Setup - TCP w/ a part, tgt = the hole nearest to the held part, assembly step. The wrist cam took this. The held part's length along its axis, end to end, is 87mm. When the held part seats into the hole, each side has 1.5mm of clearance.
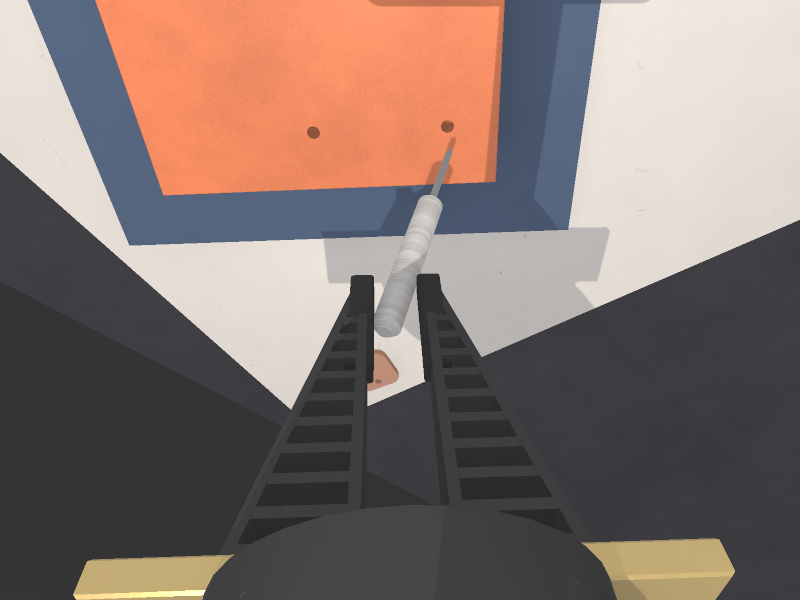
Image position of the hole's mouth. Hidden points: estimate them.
[447, 126]
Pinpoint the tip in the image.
[450, 148]
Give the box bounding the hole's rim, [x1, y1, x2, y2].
[441, 120, 454, 132]
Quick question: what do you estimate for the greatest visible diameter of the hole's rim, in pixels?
13 px
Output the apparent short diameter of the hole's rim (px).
12 px
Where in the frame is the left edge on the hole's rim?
[441, 127]
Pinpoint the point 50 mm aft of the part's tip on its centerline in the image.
[417, 239]
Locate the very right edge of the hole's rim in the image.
[454, 125]
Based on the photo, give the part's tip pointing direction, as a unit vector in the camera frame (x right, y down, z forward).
[0.26, -0.73, 0.64]
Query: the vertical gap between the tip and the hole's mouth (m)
0.0255 m
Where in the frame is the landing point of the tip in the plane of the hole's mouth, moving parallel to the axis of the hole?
[447, 122]
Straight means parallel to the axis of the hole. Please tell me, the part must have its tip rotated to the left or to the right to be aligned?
To the left.
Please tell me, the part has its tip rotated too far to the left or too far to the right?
Too far to the right.
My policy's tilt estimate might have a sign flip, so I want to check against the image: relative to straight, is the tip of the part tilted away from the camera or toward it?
The tip is tilted toward the camera.
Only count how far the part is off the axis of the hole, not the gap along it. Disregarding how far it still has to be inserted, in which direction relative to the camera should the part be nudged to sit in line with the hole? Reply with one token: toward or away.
away
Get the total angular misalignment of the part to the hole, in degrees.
17°
